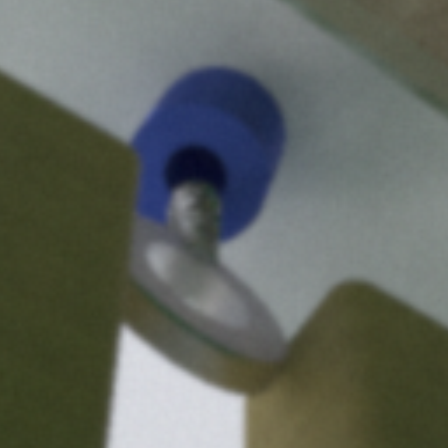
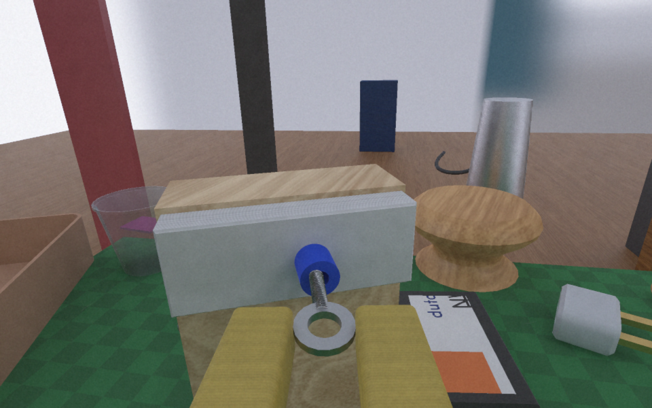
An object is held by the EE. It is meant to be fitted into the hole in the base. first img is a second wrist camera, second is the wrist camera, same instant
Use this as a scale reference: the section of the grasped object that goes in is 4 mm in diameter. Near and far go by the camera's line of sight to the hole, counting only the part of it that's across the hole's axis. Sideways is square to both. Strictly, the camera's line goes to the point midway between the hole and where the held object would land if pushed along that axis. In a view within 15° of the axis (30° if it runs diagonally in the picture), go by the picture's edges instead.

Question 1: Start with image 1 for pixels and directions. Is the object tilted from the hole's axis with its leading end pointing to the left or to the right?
Left
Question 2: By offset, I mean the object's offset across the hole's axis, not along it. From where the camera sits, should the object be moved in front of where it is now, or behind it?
in front
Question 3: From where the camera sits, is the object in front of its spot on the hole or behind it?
behind
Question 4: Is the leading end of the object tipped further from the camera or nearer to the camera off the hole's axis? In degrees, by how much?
Further, 7.4°
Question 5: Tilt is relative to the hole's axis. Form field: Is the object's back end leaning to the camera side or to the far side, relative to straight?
The back end leans 7.4° to the camera side.
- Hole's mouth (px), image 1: (195, 175)
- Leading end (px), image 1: (195, 206)
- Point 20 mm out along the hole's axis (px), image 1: (136, 286)
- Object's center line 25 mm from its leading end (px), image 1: (183, 339)
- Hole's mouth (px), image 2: (320, 279)
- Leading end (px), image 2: (315, 275)
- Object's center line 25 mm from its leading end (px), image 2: (328, 349)
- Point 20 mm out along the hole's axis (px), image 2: (338, 325)
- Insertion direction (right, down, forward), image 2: [-0.22, -0.35, 0.91]
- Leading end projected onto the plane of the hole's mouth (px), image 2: (315, 274)
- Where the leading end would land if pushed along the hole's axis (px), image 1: (196, 204)
